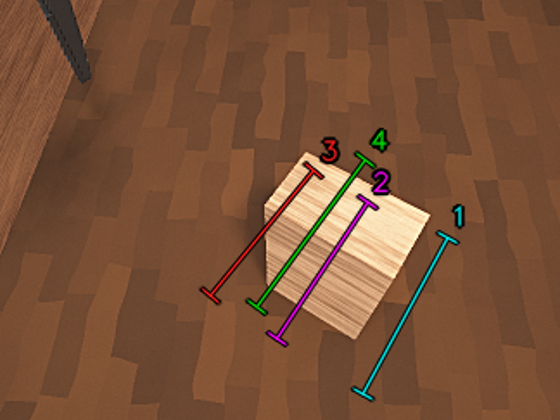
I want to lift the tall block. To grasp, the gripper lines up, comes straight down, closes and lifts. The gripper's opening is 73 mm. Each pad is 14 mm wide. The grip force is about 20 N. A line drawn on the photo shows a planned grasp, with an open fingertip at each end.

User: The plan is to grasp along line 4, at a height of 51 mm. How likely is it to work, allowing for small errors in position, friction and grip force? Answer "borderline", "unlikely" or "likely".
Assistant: likely
